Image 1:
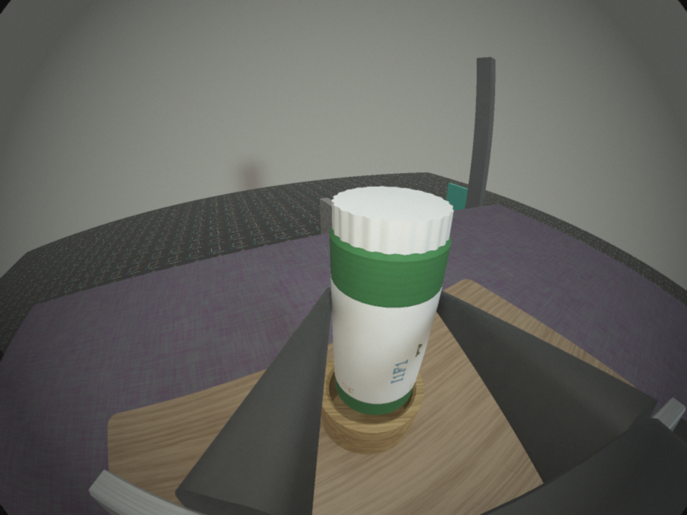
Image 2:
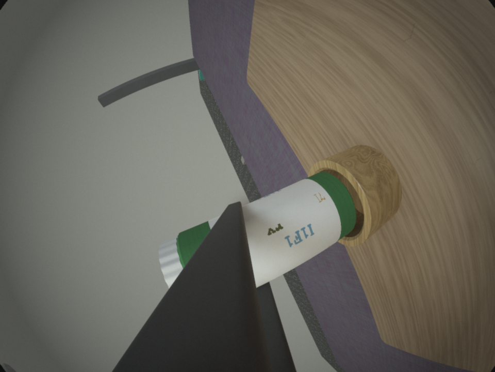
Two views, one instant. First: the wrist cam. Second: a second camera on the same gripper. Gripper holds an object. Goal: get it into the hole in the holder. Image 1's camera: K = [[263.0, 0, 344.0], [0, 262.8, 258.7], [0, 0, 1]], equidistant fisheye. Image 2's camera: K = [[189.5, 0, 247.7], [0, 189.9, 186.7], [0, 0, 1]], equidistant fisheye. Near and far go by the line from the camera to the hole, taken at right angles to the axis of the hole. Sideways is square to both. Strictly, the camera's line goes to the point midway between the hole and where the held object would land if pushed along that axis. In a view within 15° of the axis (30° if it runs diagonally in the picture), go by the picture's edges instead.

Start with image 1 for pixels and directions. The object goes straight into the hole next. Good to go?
Yes. It's lined up and straight, so guide it straight in.
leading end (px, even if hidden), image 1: (374, 383)
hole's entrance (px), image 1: (371, 384)
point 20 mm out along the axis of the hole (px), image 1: (373, 367)
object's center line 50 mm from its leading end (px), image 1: (380, 332)
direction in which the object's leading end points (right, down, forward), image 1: [0.00, 0.88, 0.48]
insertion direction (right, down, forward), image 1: [0.00, 0.88, 0.48]
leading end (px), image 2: (332, 203)
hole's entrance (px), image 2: (334, 205)
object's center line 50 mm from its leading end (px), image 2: (277, 232)
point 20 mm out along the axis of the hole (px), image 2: (314, 216)
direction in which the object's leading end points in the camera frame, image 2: [0.90, -0.37, 0.22]
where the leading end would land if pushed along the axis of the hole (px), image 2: (333, 203)
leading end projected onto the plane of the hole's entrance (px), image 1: (374, 383)
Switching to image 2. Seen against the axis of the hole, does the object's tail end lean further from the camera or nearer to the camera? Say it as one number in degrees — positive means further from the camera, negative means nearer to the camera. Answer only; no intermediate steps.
0
